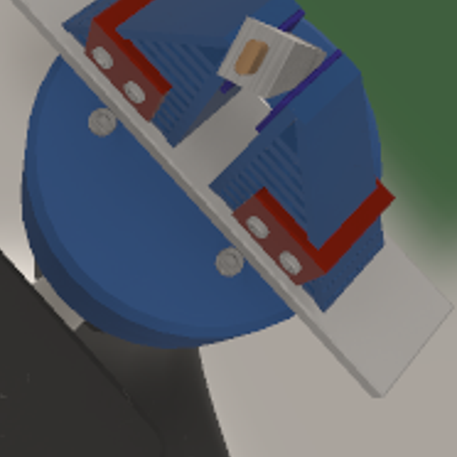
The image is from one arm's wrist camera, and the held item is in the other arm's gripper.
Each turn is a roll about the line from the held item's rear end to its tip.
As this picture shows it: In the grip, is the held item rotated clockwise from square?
no
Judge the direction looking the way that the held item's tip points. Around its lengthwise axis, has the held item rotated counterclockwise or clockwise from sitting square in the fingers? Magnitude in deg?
clockwise, 19.2°
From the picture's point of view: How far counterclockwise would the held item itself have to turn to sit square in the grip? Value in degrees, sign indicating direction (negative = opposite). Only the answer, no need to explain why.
-19.2
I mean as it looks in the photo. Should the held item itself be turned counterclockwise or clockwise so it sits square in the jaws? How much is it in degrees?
clockwise, 19.2°
